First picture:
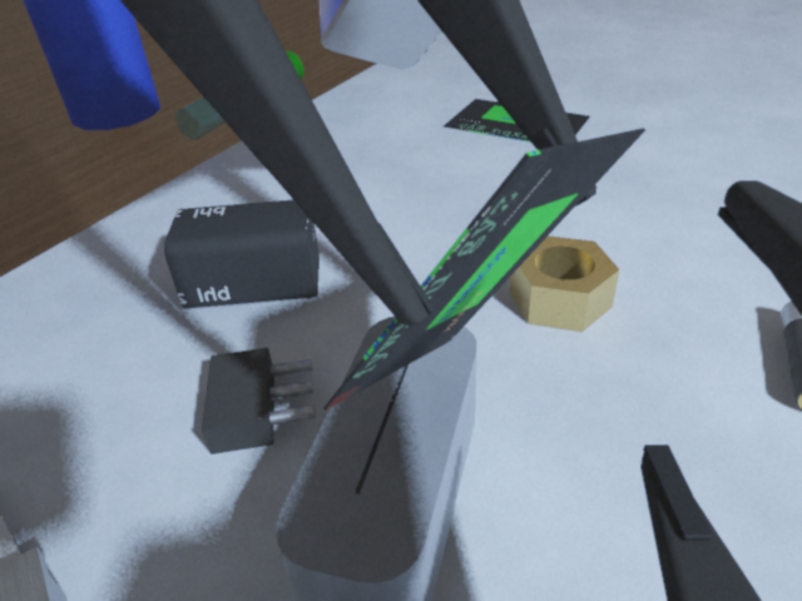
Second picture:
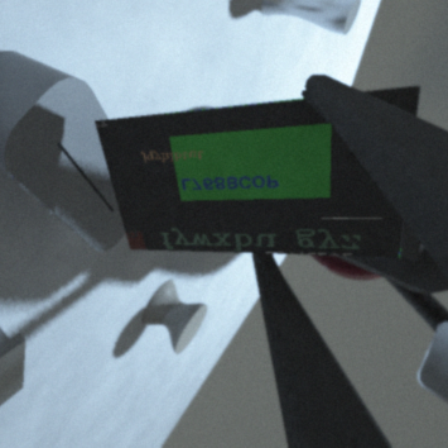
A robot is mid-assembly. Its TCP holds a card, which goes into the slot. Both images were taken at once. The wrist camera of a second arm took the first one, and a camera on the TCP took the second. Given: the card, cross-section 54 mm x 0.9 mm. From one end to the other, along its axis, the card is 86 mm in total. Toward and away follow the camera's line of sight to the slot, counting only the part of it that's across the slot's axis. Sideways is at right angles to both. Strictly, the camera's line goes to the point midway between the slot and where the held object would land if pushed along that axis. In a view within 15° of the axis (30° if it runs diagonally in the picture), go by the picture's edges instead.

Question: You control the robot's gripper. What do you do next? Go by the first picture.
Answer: Swing the card's tail end 30° left and 11° away from the camera, pivoting on its leading end. Turn it 29° counterclockwise, as seen from its tail end. Move the card 3 mm left and 4 mm toward the camera. Then guide it straight in.
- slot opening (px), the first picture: (387, 414)
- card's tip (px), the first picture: (393, 371)
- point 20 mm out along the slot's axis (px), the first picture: (382, 365)
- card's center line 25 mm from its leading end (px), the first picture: (438, 319)
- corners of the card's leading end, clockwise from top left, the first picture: (326, 406), (445, 341), (447, 343), (328, 408)
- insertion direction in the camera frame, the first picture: [0.05, 0.79, 0.61]
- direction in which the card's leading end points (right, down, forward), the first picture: [-0.48, 0.61, 0.63]
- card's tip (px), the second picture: (113, 190)
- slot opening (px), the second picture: (89, 182)
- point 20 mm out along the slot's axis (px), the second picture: (127, 207)
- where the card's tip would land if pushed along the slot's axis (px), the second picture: (87, 173)
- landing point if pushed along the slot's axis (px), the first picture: (396, 404)
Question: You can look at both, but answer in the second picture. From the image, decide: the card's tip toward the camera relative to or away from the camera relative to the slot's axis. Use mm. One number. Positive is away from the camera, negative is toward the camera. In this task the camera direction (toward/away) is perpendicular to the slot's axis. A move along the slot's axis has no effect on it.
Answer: -4
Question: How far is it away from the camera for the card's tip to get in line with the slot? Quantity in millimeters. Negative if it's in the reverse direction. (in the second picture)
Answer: 4
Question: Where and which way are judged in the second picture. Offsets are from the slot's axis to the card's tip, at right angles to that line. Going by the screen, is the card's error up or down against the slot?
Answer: The error is up on the screen.
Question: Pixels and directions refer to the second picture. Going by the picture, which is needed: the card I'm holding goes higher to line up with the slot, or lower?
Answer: lower
